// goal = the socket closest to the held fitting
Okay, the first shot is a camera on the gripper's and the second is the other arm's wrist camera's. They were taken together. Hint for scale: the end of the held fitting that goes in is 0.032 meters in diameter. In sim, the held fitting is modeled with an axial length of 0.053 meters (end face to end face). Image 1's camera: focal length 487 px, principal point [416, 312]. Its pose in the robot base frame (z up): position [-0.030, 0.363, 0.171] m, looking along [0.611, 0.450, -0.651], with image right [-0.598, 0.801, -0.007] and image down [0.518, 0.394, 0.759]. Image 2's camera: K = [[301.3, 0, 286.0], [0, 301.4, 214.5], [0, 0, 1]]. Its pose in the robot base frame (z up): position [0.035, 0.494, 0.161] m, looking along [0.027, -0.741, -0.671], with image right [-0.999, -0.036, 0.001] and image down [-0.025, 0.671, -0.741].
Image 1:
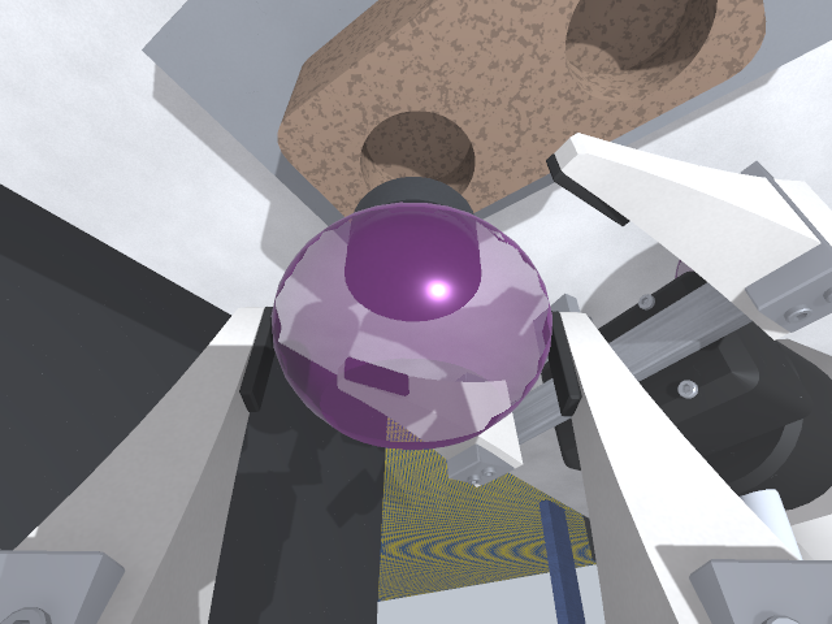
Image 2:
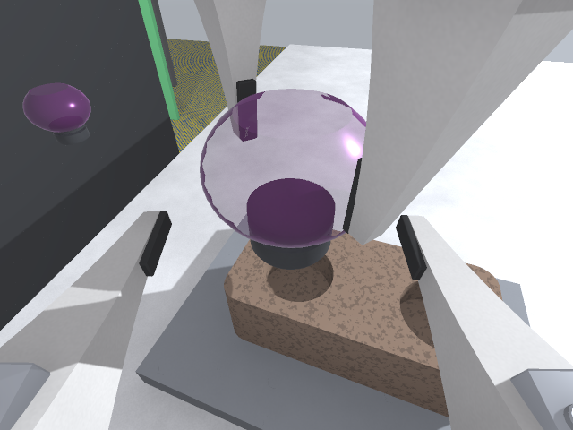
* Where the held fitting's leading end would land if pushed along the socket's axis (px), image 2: [289, 272]
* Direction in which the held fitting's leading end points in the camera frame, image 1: [0.01, -0.76, 0.65]
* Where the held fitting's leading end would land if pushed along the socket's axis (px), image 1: [414, 177]
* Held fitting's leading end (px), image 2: [290, 239]
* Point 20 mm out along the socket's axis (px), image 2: [299, 240]
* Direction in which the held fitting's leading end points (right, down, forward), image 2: [0.00, 0.74, 0.67]
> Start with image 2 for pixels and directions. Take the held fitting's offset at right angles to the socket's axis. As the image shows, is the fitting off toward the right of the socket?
No
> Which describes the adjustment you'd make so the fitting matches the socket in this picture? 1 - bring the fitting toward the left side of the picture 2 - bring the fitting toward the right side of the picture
2
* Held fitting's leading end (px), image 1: [413, 227]
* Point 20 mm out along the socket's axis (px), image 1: [417, 210]
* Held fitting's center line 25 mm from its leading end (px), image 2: [291, 189]
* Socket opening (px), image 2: [297, 270]
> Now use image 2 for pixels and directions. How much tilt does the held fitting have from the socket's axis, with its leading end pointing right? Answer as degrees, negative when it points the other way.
0
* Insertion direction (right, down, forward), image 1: [0.01, -0.76, 0.65]
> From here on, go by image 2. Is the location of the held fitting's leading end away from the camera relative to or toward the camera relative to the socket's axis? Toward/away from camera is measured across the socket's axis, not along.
Toward
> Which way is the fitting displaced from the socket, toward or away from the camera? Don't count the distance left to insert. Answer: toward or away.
toward
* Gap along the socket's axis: 22 mm
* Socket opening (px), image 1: [417, 166]
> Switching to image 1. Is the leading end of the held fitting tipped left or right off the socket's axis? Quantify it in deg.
0°
